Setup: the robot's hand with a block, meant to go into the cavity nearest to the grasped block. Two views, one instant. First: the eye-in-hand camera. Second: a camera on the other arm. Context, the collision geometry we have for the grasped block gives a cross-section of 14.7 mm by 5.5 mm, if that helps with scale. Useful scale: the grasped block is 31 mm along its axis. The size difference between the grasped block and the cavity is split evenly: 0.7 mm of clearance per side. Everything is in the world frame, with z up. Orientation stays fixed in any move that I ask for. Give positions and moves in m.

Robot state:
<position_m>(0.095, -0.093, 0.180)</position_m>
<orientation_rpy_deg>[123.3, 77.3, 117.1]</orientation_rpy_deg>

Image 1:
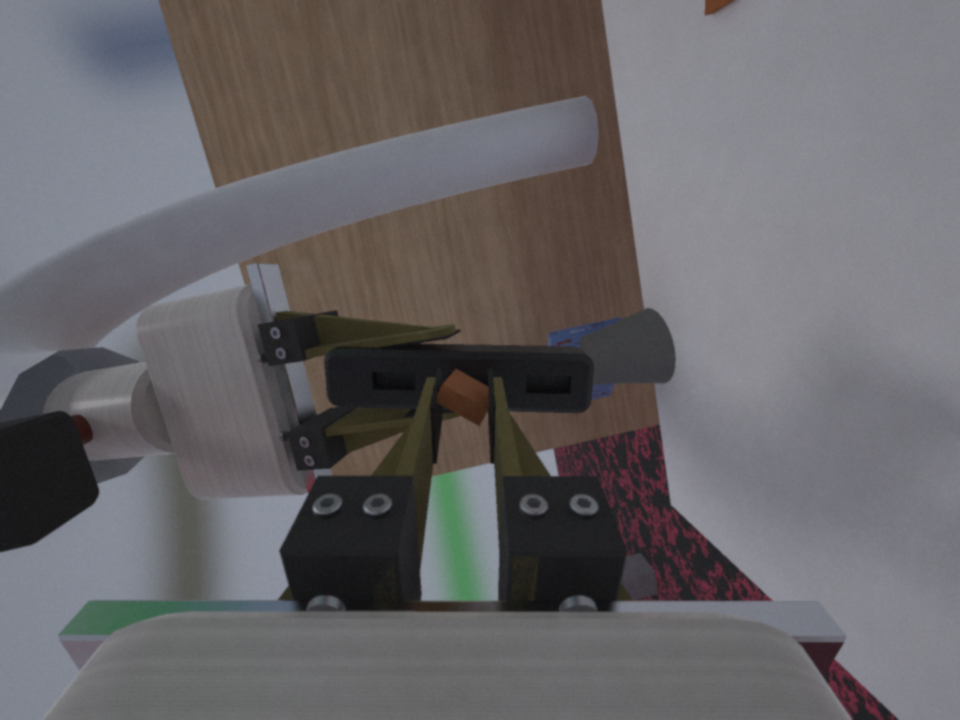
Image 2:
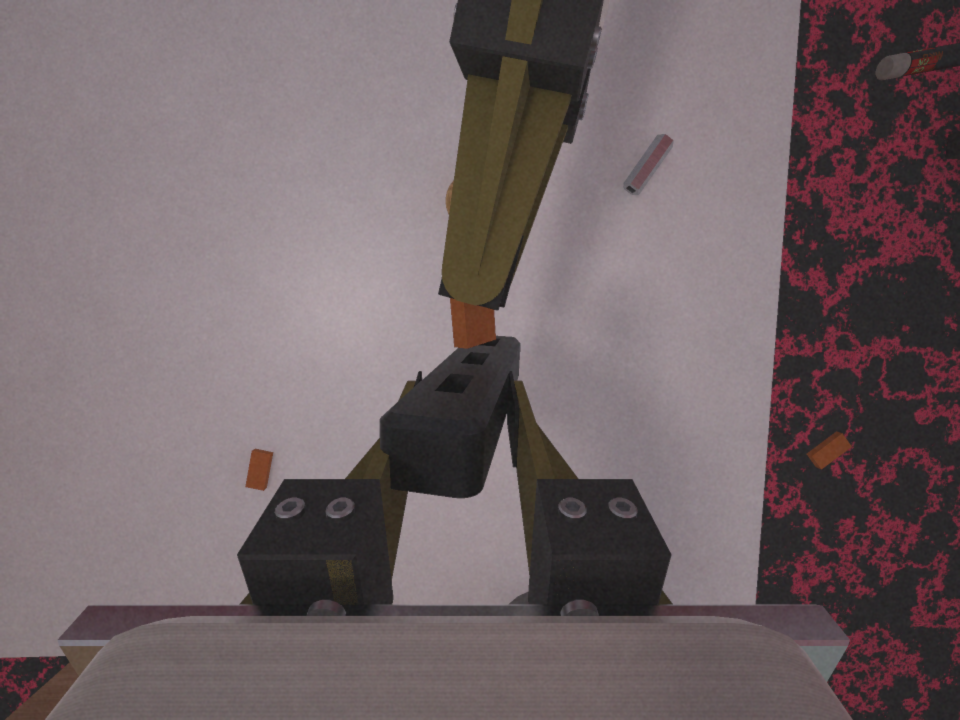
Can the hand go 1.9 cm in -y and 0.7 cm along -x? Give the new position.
(0.088, -0.112, 0.180)
